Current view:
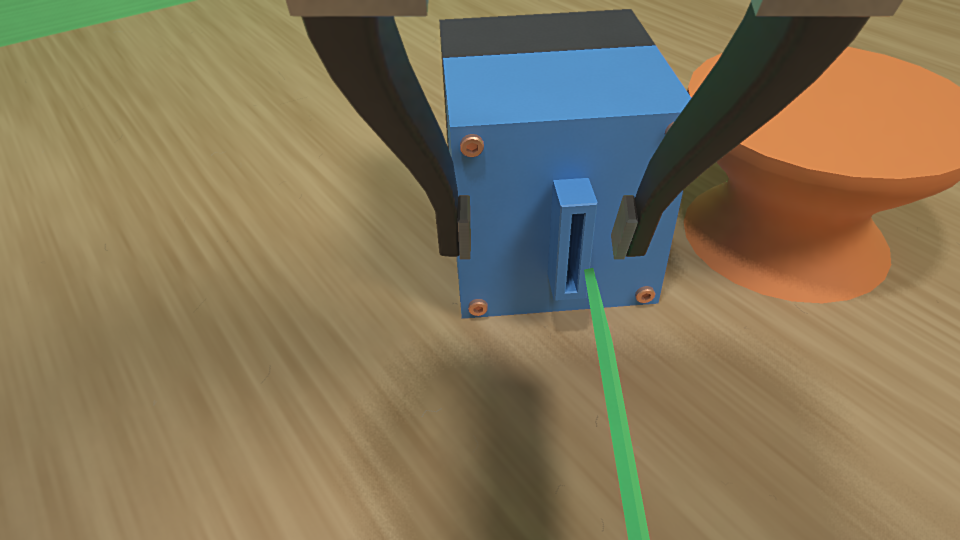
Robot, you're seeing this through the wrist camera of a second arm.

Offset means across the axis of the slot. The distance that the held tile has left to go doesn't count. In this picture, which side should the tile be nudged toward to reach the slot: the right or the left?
It should be nudged toward the left.
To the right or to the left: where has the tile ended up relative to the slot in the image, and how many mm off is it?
To the right, 2.2 mm
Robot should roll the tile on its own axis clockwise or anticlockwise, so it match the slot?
clockwise
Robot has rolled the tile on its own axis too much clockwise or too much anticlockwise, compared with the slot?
anticlockwise
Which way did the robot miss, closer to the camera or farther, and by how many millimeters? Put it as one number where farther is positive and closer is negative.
-5.9 mm
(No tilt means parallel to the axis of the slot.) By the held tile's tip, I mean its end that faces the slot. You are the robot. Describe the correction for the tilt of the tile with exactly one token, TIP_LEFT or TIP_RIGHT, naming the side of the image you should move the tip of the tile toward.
TIP_LEFT
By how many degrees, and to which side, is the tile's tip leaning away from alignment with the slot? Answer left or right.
5 degrees, right
